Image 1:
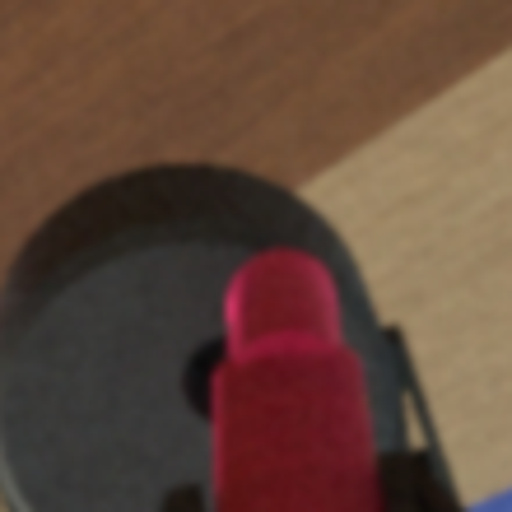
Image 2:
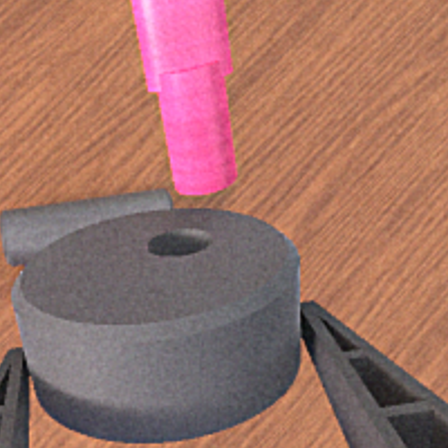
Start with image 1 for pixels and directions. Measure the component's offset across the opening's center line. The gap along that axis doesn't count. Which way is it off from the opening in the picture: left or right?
Right
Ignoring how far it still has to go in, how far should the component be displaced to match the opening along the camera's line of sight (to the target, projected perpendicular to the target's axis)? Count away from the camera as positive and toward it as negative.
+12 mm
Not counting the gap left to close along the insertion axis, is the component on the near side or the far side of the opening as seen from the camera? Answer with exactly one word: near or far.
near
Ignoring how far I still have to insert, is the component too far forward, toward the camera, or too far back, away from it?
It's too far forward.
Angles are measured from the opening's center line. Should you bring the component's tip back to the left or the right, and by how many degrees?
The left, 4°
